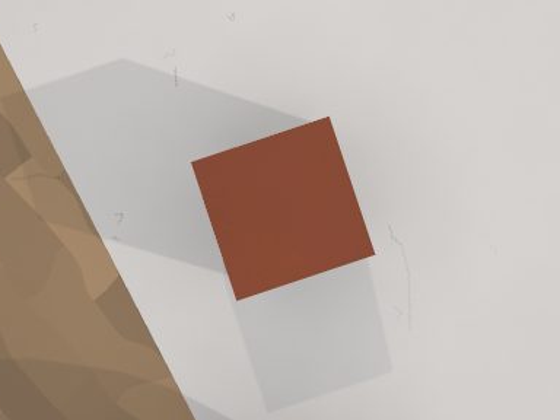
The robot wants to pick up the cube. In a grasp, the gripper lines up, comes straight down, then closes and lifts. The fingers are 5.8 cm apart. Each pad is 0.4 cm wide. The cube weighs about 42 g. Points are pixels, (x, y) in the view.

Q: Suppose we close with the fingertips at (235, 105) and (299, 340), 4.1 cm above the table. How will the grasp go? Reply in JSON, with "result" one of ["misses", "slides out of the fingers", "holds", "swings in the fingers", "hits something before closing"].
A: {"result": "misses"}
